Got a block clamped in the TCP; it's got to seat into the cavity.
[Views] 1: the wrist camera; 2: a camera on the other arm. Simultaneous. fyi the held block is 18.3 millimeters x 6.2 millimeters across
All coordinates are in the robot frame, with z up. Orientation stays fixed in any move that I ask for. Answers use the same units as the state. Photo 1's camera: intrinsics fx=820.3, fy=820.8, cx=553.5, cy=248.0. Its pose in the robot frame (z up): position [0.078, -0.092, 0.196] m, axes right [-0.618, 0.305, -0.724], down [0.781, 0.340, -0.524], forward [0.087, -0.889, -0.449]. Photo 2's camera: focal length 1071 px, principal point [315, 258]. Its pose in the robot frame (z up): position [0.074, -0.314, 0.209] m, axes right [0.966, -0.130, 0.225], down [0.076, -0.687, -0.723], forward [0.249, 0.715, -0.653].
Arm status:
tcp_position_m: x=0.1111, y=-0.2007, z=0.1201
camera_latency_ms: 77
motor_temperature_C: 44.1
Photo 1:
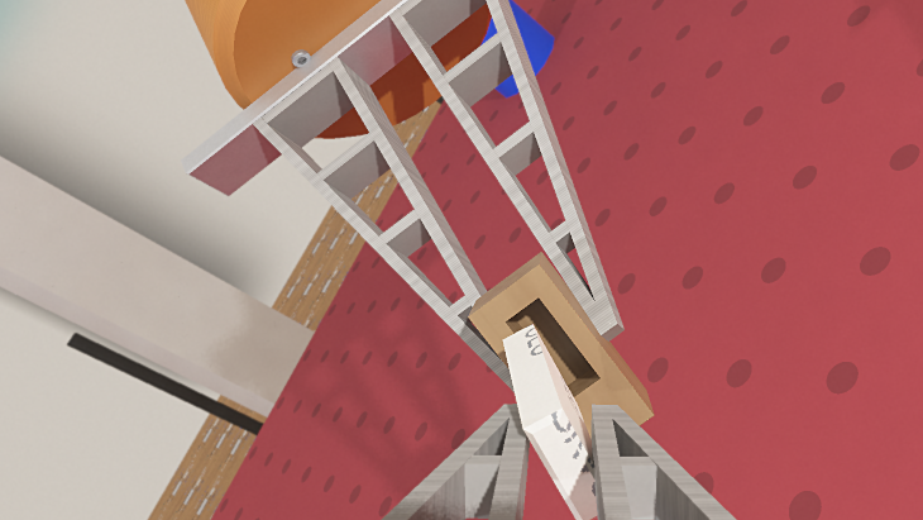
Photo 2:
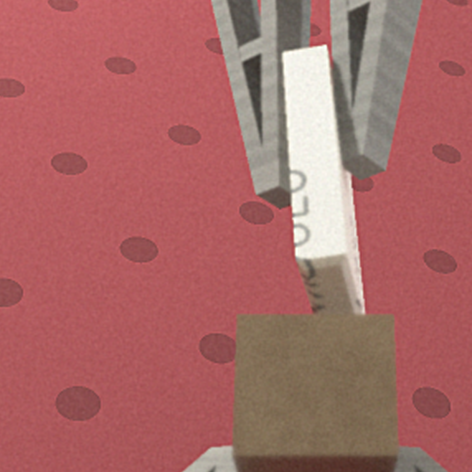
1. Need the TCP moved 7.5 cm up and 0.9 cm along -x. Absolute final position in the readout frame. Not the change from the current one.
x=0.1021, y=-0.2007, z=0.1951
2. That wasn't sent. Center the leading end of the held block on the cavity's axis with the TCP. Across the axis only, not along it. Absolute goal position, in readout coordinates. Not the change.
x=0.1083, y=-0.2003, z=0.1194
